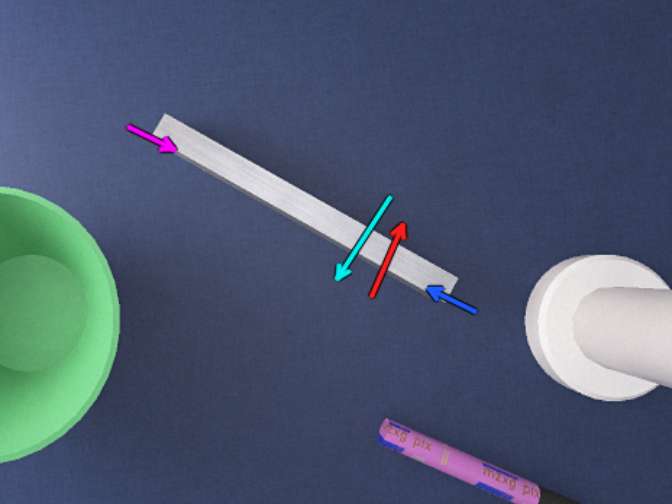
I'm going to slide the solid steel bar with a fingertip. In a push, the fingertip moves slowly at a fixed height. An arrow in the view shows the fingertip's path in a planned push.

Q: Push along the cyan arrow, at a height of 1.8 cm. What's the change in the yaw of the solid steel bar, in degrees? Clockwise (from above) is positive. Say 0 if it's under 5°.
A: 22

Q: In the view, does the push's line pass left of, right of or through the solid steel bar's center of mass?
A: Right of it

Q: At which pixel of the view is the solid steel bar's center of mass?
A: (301, 208)

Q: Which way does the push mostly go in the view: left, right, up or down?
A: down

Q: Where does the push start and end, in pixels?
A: From (390, 197) to (337, 278)
